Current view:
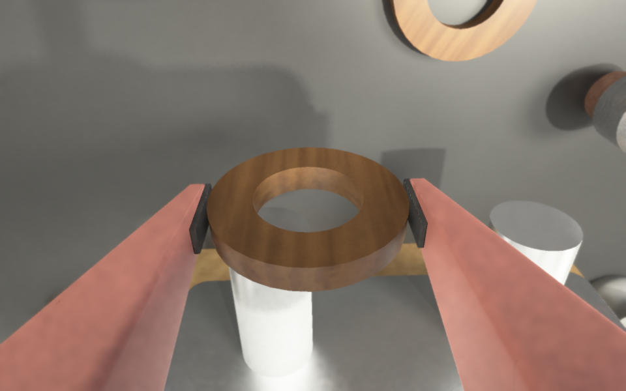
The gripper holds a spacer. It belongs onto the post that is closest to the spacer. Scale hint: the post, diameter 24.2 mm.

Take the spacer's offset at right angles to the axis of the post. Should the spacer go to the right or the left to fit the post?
It should go to the left.
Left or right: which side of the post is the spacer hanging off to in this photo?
right
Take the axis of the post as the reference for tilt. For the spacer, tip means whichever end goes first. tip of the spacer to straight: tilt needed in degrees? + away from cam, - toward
-3.0°
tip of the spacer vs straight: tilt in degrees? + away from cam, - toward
+3.0°
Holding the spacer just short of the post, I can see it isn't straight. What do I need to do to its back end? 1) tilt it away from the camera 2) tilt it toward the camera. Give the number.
1
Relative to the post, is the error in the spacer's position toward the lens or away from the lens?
Toward the lens
